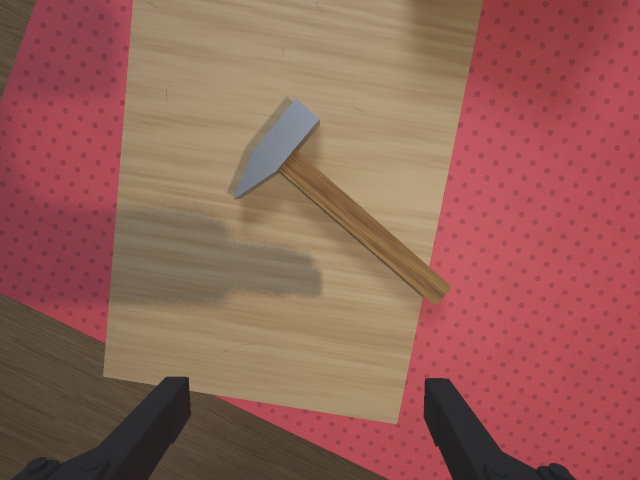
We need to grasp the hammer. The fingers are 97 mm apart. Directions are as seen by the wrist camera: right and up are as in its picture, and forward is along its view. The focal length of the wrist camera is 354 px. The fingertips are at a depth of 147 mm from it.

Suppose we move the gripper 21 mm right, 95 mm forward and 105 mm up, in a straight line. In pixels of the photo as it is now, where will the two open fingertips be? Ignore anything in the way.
(272, 182) and (414, 180)

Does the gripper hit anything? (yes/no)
no

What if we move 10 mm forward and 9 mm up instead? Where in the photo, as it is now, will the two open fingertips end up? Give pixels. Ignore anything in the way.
(198, 365) and (417, 366)

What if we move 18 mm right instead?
(233, 396) and (468, 397)

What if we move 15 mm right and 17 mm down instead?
(226, 436) and (461, 439)

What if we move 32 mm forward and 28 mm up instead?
(213, 313) and (405, 313)

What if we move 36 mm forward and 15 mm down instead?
(215, 394) and (403, 396)

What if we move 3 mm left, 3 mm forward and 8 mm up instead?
(184, 374) and (414, 375)
